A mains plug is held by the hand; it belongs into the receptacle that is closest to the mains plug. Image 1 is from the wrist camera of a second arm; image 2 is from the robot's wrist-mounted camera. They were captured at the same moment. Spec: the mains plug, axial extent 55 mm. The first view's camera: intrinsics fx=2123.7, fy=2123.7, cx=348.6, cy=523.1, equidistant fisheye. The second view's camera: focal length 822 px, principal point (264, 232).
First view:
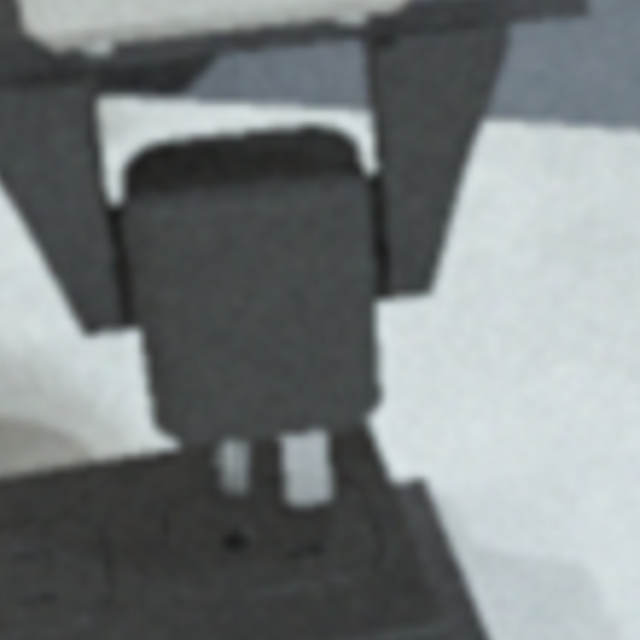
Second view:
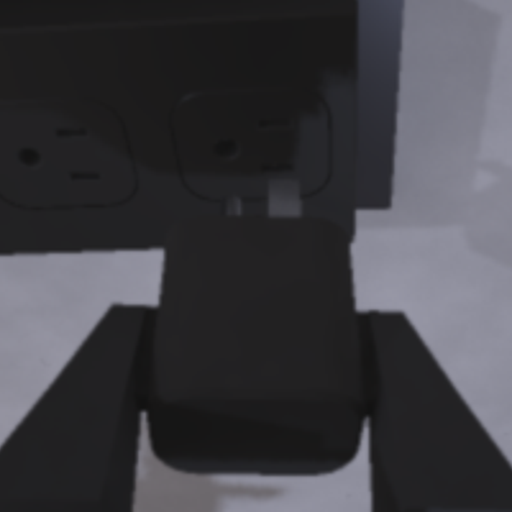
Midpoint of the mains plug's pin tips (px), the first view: (274, 482)
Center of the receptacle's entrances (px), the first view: (271, 534)
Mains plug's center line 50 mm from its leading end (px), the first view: (244, 197)
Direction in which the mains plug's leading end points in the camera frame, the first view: [0.07, 0.82, 0.57]
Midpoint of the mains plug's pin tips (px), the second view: (258, 202)
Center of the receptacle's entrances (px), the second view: (253, 148)
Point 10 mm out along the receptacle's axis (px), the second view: (252, 179)
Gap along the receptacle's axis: 12.5 mm
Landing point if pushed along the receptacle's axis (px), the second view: (259, 162)
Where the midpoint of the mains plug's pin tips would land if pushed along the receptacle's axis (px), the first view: (281, 547)
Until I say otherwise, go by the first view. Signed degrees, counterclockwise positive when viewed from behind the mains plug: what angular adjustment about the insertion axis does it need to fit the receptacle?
+5
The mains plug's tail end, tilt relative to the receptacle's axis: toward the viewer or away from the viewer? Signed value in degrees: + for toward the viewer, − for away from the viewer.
0
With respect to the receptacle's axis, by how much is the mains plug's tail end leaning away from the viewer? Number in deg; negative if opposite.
0
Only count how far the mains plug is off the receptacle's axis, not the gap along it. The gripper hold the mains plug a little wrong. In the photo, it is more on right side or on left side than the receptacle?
Right side
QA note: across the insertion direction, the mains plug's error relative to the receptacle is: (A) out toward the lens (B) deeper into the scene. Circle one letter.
A
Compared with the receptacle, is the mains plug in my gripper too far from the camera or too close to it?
It's too close to the camera.
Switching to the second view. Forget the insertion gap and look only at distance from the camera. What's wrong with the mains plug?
Too far from the camera.
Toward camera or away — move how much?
4.2 mm toward the camera.
